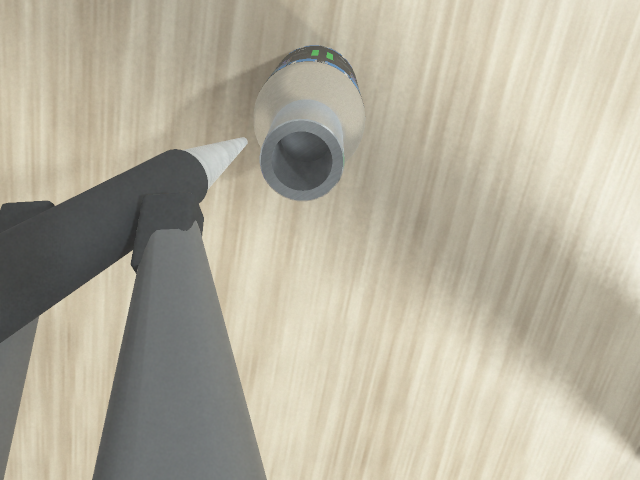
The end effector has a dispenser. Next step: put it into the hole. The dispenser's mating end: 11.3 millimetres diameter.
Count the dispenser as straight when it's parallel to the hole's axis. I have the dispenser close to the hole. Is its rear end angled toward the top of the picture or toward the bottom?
Bottom
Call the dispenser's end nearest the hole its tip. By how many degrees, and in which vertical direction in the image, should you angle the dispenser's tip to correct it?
2° down
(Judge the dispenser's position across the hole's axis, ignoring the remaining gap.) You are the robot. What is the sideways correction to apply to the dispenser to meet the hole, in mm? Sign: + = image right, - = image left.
+15 mm
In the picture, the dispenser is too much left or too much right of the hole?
Too much left
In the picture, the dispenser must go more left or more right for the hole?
More right
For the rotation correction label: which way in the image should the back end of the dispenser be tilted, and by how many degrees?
Right, 17°
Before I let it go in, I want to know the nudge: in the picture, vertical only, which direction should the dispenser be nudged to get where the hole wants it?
Down
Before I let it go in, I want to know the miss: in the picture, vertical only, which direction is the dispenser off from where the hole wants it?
Up
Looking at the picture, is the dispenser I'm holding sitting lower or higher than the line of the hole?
higher
